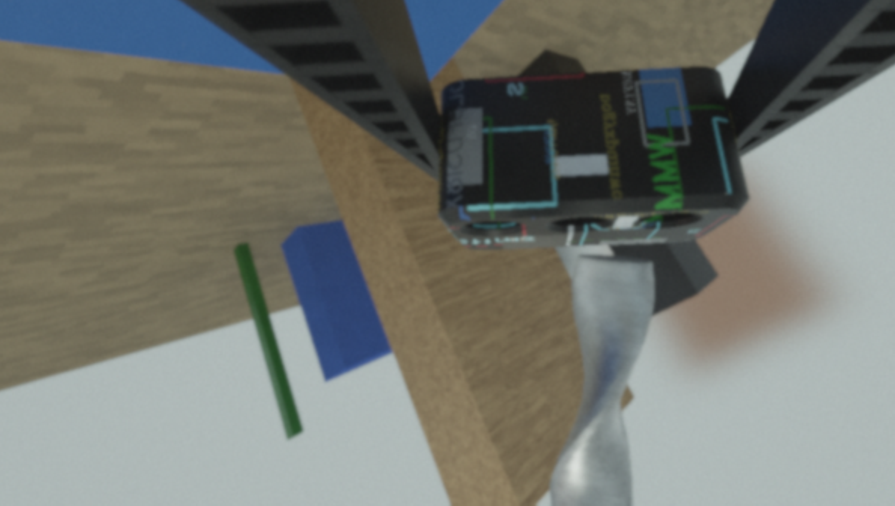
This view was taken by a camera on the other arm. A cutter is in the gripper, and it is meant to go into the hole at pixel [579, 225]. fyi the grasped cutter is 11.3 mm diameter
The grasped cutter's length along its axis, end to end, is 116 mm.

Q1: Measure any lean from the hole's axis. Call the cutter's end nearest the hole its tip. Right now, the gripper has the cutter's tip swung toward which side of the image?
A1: Right
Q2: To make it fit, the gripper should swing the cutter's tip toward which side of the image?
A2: Left
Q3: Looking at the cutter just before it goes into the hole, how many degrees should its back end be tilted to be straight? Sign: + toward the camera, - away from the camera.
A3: +18°
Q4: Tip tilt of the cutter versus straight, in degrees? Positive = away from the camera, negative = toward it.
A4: -18°
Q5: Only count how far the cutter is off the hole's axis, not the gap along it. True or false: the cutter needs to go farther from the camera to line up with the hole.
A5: True
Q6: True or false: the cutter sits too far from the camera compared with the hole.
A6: False
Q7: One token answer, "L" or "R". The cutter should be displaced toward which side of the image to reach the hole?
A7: L
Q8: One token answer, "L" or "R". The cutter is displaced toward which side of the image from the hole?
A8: R
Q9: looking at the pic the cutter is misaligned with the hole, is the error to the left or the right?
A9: to the right
